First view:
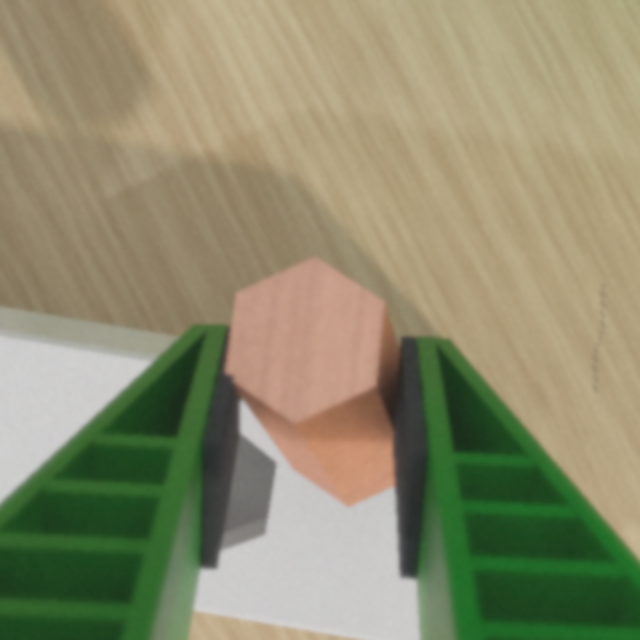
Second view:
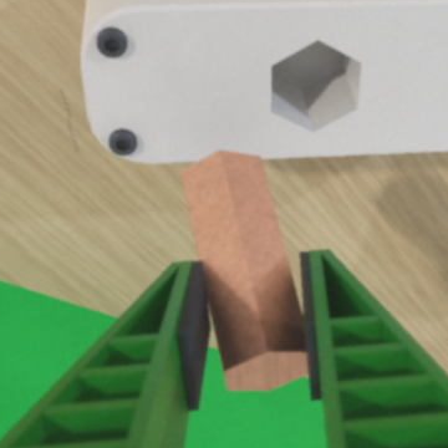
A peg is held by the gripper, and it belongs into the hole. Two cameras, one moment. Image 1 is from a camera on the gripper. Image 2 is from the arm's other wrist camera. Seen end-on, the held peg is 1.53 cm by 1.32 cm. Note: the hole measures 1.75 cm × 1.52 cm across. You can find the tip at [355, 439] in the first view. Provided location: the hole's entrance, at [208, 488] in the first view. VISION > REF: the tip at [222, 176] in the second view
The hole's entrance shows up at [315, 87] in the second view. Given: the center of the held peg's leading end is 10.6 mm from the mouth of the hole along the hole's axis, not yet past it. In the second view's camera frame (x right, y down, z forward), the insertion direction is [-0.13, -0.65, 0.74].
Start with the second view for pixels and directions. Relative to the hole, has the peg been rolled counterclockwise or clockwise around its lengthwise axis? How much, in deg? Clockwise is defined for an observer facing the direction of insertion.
Counterclockwise, 5°
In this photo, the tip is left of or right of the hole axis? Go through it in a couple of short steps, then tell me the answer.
Tip at [222, 176], hole at [315, 87]
Gap along the axis ≈ 10.6 mm
Pushed straight in, it lands at [218, 142]
Its miss has a component of 105.6 px left
Scale that way ≈ 5.81 px/mm
Offset = 105.6 / 5.81 = 18.2 mm
Answer: Left
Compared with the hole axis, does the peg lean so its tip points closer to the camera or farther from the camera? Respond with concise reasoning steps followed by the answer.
If it were straight, the peg would be seen about 34° from end-on
It's seen about 56° from end-on
Its rear end leans 56 - 34 = 22° farther from the camera, so its tip points closer to the camera
Answer: Closer
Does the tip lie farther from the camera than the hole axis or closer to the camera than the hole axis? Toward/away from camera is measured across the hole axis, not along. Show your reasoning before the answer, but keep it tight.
The second view: tip at [222, 176], hole at [315, 87]
The first view: tip at [355, 439], hole at [208, 488]
Let g be the gap along the axis, d the offset away from the second view's camera, and s the offset to the right in the second view
s ≈ -18.2 mm
In the second view it looks 9.5 mm out along the axis: 0.5 g + 0.86 d + 0.1 s = 9.5
In the first view it looks -15.1 mm out along the axis: 0.22 g - 0.68 d + 0.7 s = -15.1
Solving: g = 10.7 mm, d = 6.9 mm
Answer: Farther
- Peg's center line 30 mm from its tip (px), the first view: [314, 358]
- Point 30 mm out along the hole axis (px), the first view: [159, 537]
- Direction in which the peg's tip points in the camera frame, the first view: [0.10, 0.28, 0.95]
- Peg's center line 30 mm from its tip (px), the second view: [260, 337]
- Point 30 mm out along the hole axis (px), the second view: [344, 189]
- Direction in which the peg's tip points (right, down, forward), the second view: [-0.23, -0.86, 0.45]
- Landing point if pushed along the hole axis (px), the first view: [361, 428]
